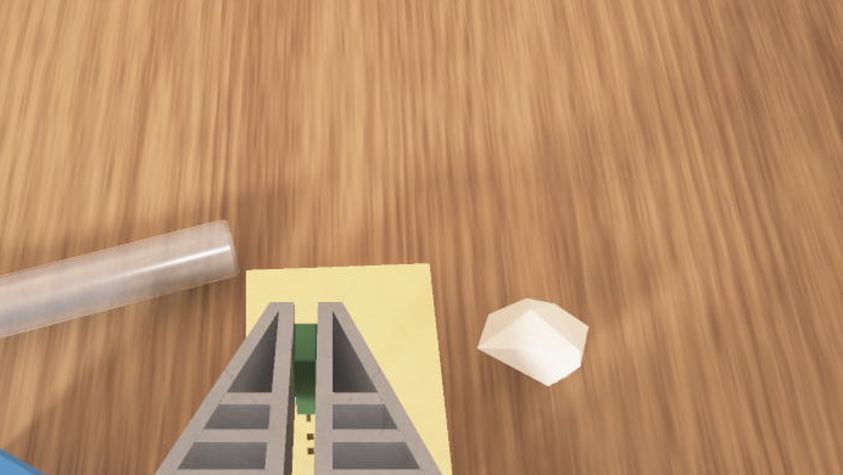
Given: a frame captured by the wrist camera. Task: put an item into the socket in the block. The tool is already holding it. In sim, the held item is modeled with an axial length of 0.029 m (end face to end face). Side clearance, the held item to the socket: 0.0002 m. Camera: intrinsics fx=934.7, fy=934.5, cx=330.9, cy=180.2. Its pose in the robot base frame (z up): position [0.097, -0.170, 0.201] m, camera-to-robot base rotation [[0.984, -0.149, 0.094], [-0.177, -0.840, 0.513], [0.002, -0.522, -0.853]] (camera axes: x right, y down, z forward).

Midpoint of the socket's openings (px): (310, 443)
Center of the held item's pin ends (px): (308, 412)
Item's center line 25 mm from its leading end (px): (305, 353)
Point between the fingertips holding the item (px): (306, 342)
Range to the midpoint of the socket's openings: 17.6 cm
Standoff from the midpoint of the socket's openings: 10 mm
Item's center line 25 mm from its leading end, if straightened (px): (305, 361)
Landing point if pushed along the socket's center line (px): (309, 429)
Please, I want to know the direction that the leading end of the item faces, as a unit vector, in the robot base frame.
[-0.01, -0.05, -1.00]
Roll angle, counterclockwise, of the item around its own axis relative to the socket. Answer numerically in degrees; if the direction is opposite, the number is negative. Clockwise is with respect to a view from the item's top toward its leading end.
-2
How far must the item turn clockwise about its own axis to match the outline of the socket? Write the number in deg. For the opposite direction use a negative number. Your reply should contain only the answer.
-2
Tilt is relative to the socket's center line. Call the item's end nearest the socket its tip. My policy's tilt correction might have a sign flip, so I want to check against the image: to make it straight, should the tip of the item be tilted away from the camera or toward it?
The tip should be tilted away from the camera.
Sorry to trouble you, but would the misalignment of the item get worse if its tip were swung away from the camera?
No
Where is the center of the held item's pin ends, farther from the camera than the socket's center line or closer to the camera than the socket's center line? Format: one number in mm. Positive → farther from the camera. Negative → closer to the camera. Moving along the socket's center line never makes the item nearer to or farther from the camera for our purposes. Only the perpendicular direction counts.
3
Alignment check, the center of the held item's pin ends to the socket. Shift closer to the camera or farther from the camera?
Closer
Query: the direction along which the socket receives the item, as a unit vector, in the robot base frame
[0.00, 0.00, -1.00]
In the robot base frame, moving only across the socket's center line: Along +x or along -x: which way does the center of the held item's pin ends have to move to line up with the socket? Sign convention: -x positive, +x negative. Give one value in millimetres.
0
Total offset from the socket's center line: 3 mm
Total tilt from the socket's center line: 3°
